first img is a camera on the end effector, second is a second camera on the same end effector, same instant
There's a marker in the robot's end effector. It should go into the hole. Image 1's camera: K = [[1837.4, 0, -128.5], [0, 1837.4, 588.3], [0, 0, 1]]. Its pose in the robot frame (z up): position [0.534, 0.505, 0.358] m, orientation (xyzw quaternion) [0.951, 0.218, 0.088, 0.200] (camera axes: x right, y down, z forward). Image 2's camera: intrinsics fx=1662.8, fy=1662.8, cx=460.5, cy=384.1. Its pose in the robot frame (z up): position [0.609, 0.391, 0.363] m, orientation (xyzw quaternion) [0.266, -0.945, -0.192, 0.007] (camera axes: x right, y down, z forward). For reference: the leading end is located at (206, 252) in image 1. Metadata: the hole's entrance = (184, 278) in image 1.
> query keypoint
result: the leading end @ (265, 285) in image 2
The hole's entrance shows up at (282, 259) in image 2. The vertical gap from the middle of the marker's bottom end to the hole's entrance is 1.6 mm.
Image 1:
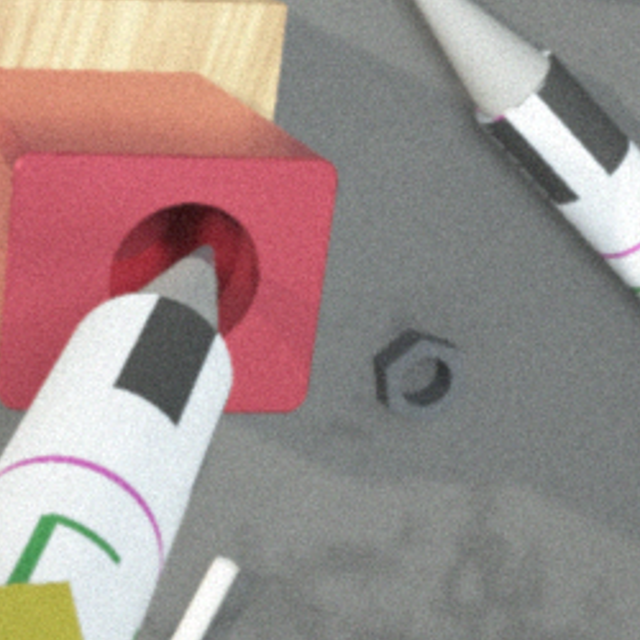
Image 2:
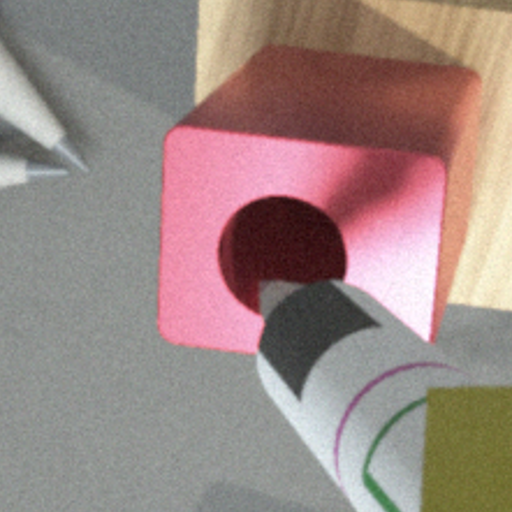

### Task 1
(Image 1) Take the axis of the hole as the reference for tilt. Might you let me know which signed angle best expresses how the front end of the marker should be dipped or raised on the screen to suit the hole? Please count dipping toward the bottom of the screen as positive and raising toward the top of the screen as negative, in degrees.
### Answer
+6°
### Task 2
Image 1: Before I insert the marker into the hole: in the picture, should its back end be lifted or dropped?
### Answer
Lifted
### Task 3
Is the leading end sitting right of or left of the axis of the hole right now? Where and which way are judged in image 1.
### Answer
right
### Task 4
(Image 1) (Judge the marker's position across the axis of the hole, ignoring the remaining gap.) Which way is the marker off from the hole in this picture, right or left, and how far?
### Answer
Right, 2.1 mm
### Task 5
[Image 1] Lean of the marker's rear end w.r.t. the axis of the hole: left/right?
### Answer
left
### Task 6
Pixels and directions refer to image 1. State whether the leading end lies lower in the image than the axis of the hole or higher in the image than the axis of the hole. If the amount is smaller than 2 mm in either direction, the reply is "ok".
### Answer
higher
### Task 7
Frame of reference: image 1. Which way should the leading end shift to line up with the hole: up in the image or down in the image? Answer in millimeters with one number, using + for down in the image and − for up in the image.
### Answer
3.7
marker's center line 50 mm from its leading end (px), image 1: (123, 423)
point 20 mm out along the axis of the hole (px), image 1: (225, 324)
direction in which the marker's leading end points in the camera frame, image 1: [0.32, -0.49, 0.81]
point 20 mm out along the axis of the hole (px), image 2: (253, 304)
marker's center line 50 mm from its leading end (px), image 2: (354, 379)
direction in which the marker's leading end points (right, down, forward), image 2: [-0.31, -0.27, 0.91]
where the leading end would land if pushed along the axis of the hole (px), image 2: (267, 282)
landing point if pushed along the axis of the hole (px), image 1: (203, 248)
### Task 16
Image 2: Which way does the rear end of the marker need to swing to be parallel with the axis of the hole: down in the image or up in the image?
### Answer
down
